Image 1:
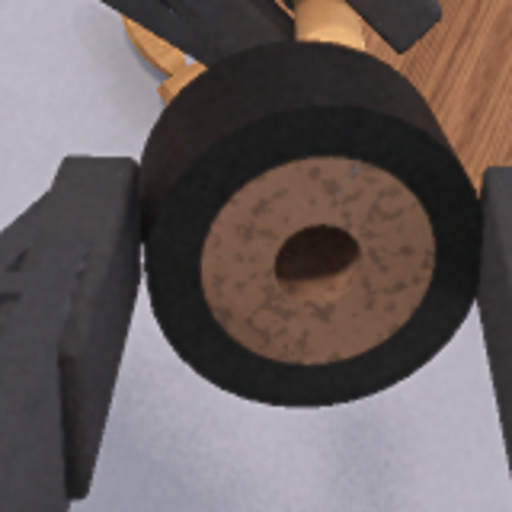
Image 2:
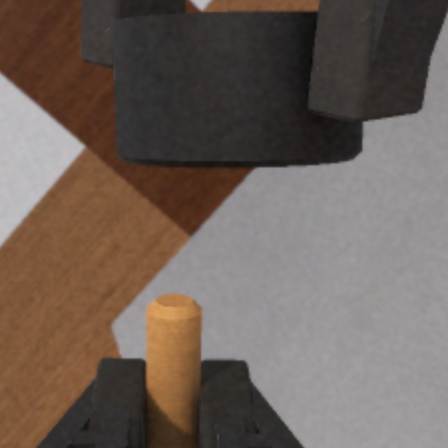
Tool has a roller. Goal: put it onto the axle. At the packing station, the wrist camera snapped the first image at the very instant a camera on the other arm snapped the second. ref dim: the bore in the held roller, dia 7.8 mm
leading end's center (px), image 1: (292, 184)
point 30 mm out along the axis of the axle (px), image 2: (178, 59)
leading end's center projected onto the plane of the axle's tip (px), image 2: (232, 297)
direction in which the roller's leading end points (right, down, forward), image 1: [-0.14, -0.47, 0.87]
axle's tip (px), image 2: (174, 300)
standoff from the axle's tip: 18.3 mm

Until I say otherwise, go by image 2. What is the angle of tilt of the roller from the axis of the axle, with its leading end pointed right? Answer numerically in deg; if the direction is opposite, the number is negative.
2

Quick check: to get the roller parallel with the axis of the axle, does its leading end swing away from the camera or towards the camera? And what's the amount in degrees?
8° away
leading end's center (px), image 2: (238, 158)

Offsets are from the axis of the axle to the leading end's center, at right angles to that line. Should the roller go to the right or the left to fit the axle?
It should go to the left.

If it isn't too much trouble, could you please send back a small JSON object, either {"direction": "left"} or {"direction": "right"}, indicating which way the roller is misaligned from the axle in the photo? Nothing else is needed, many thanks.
{"direction": "right"}
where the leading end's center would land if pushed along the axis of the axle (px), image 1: (290, 121)
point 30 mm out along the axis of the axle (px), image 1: (346, 165)

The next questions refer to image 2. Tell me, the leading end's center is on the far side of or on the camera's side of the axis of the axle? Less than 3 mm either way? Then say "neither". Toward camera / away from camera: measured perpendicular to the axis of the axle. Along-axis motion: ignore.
neither
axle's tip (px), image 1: (332, 63)
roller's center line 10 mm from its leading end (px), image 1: (308, 232)
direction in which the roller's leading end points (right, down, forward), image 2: [0.01, 0.95, 0.30]

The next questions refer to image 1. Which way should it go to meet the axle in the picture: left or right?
Right

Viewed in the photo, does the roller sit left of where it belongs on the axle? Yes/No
Yes
